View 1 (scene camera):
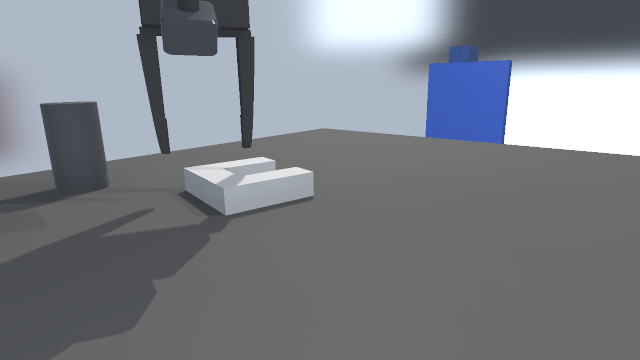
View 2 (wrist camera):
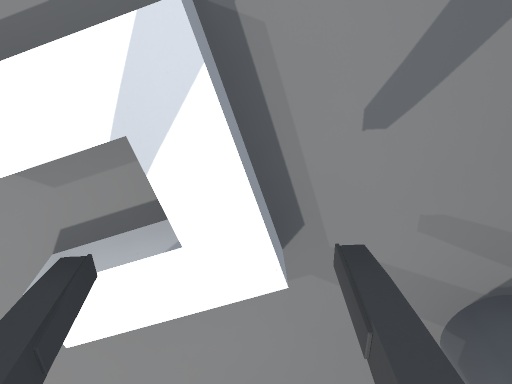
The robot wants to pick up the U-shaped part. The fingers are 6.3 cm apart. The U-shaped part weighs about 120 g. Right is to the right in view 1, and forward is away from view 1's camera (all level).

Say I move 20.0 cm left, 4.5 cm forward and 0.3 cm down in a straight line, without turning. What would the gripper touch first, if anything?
The cylinder
